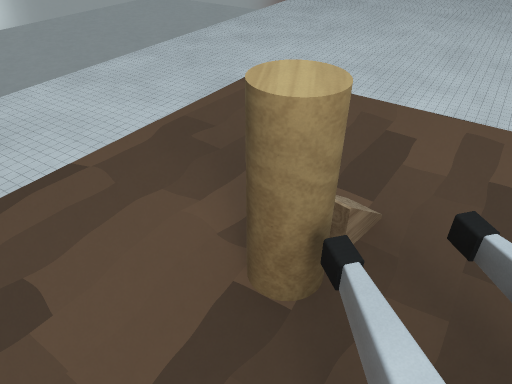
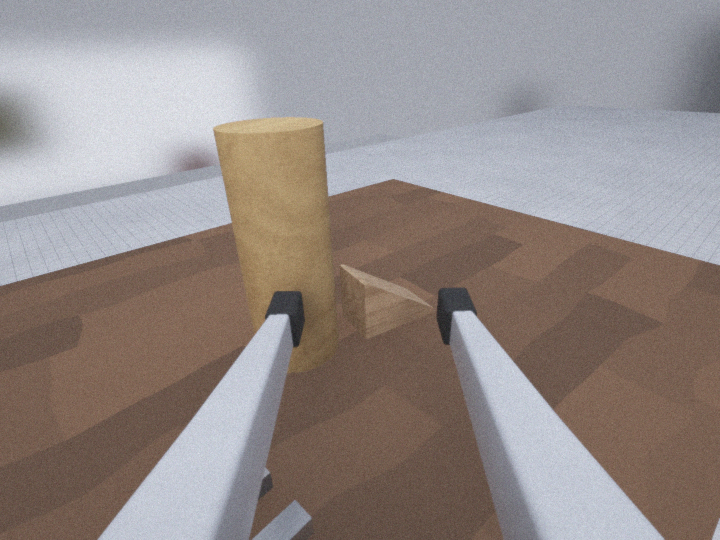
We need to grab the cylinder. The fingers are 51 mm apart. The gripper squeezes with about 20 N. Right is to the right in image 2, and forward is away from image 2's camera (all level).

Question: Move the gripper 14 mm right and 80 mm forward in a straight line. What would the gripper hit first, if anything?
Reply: The cylinder
